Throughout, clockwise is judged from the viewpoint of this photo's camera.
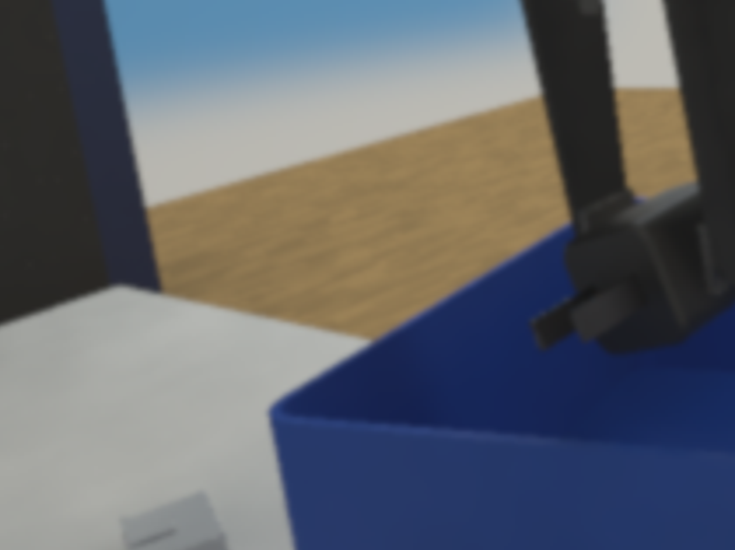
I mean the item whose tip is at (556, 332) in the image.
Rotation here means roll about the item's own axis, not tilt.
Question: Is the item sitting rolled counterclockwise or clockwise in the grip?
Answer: counterclockwise

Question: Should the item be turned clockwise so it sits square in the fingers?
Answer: yes
